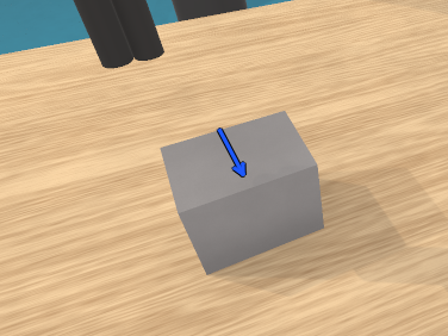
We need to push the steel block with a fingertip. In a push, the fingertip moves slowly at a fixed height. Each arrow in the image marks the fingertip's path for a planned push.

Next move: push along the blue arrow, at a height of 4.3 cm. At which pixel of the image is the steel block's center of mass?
[246, 190]

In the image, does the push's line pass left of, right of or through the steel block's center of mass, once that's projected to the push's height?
Through it

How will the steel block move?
It slides along with almost no turn.
